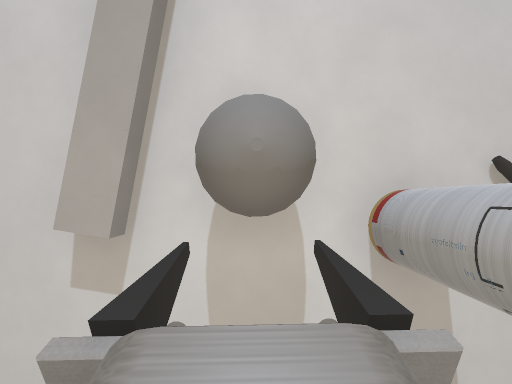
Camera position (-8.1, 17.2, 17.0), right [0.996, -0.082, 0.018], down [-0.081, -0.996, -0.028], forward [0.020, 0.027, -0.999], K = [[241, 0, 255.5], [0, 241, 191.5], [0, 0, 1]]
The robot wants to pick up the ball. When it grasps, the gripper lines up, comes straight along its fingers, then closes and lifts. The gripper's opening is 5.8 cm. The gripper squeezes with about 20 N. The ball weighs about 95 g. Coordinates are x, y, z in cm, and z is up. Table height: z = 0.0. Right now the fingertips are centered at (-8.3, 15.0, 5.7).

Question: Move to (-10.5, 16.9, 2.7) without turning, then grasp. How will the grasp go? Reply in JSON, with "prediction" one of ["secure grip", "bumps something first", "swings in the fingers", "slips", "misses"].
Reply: {"prediction": "bumps something first"}

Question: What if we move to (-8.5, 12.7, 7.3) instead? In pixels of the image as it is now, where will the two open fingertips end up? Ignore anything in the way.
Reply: (176, 314) and (322, 311)

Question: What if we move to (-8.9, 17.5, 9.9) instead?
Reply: (123, 190) and (320, 188)
